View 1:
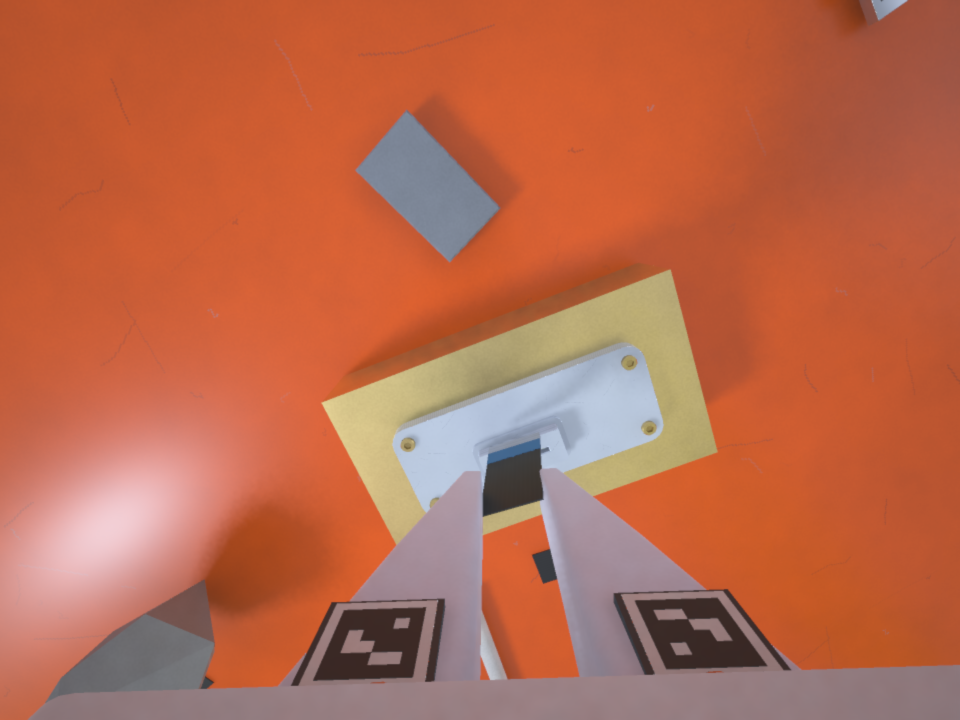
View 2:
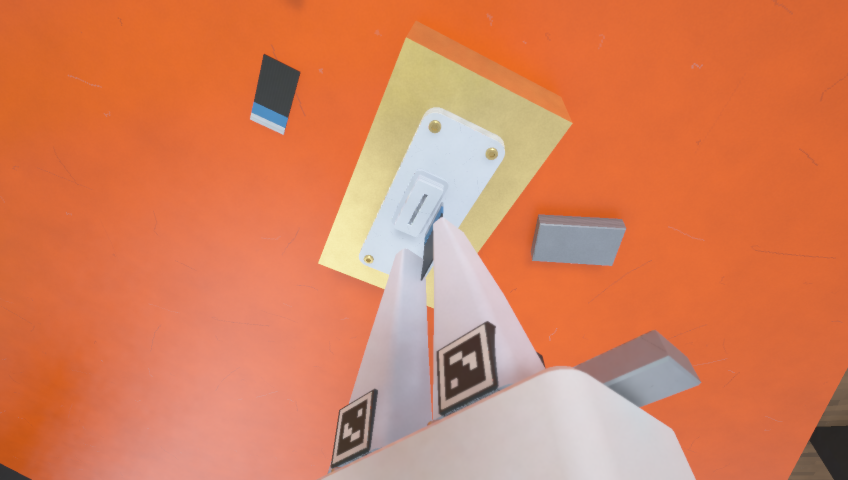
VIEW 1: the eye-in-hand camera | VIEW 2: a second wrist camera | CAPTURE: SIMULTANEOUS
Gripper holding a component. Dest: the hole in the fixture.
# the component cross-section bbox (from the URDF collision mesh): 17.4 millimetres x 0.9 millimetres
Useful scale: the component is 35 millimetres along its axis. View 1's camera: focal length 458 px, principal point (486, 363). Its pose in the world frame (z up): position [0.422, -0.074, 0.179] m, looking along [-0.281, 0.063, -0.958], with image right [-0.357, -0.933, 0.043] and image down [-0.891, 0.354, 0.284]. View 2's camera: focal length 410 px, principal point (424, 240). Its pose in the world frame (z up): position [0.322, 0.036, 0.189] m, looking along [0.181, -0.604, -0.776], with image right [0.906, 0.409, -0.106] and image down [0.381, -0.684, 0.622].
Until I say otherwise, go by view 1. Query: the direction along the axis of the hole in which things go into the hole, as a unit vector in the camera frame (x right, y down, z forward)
[-0.04, -0.28, 0.96]
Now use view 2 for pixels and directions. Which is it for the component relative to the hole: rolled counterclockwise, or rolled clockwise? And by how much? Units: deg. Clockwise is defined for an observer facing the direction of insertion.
counterclockwise, 1 degree
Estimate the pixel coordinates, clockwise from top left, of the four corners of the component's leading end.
(441, 201), (443, 202), (427, 234), (425, 233)
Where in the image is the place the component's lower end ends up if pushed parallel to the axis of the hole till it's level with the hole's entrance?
(434, 216)
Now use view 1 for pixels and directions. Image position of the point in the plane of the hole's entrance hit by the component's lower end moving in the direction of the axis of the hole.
(513, 438)
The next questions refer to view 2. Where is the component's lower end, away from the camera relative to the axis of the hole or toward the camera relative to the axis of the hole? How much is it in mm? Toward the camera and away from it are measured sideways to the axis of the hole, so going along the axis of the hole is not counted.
away, 1.5 mm
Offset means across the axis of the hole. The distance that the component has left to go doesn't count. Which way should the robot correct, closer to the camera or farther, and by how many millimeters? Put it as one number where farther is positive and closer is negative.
-1.5 mm
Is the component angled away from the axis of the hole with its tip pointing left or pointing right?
left
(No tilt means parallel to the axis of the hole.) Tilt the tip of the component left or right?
Right
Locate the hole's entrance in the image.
(417, 210)
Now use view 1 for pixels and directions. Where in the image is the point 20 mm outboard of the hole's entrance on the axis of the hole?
(532, 491)
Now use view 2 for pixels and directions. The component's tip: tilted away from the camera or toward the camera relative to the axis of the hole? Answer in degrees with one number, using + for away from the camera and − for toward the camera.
8
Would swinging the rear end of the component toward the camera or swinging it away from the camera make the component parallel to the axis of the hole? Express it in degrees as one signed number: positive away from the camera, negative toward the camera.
8
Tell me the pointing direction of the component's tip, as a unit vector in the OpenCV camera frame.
[0.06, -0.52, 0.85]
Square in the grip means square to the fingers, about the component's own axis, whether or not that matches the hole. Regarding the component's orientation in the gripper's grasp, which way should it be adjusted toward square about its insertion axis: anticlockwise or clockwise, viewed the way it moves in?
Clockwise
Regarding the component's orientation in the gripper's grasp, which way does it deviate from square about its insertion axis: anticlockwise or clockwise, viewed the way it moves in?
Anticlockwise
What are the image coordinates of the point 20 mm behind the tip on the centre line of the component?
(432, 242)
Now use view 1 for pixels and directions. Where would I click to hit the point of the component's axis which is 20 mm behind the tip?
(512, 475)
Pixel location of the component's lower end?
(514, 441)
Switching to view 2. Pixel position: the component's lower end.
(434, 218)
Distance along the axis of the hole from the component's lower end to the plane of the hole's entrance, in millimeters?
1.6 mm
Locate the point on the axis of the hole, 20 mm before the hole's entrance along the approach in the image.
(411, 238)
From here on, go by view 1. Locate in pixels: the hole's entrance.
(523, 458)
